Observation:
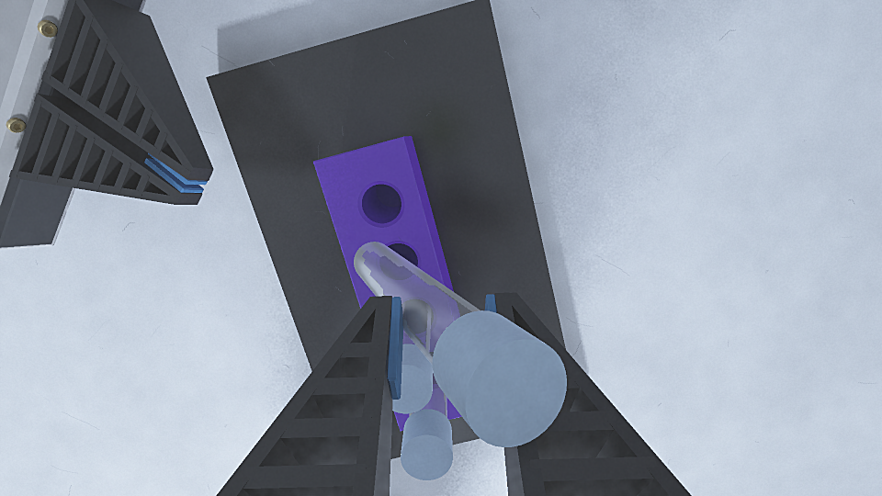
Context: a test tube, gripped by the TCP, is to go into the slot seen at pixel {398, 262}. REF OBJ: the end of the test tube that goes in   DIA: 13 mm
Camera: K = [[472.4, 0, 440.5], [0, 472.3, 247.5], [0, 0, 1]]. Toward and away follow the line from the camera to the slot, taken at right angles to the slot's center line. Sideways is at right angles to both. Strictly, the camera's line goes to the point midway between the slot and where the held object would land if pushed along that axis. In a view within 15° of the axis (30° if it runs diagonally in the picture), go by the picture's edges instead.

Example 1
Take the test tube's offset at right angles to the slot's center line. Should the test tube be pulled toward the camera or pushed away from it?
pushed
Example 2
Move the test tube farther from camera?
Yes
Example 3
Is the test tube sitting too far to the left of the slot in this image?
Yes
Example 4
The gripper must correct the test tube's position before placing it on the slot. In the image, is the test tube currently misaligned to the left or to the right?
To the left
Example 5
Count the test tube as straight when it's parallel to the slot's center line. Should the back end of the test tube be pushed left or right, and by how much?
Left, 16°
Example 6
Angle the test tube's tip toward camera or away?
toward
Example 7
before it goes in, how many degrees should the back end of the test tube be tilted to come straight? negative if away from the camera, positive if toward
-11°
